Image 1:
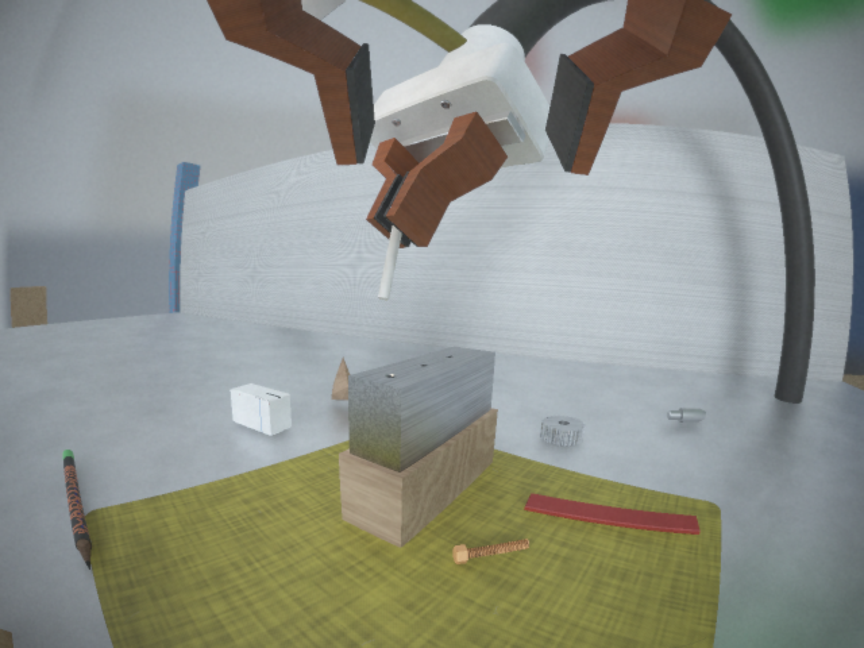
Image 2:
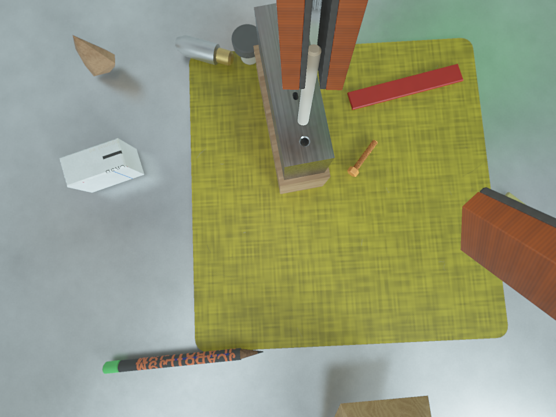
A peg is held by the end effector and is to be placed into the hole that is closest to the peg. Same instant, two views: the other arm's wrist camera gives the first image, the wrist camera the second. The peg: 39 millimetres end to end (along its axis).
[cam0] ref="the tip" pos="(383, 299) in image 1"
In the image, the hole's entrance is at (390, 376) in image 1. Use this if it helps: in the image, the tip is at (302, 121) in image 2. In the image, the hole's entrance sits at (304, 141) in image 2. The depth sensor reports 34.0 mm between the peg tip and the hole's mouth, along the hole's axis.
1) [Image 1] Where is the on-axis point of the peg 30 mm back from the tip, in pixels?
(396, 233)
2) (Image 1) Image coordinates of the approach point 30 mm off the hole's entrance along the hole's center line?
(392, 309)
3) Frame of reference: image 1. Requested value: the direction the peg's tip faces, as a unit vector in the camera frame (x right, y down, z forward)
[-0.19, 0.98, -0.03]
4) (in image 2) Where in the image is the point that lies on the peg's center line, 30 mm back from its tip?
(310, 70)
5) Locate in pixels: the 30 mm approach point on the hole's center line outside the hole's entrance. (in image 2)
(309, 120)
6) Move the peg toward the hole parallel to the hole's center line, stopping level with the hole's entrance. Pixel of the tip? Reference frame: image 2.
(298, 145)
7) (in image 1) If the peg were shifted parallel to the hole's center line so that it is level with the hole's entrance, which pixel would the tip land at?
(381, 375)
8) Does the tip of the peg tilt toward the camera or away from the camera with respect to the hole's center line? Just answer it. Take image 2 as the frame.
Toward
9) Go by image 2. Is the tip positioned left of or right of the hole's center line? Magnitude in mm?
Left, 3 mm
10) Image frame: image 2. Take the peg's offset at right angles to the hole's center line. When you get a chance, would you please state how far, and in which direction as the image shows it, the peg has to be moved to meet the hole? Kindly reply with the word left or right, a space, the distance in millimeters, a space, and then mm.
right 3 mm
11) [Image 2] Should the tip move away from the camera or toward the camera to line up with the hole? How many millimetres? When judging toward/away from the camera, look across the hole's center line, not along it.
Away, 3 mm
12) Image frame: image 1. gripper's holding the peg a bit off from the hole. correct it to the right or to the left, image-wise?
to the right
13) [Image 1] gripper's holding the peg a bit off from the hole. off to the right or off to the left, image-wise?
to the left
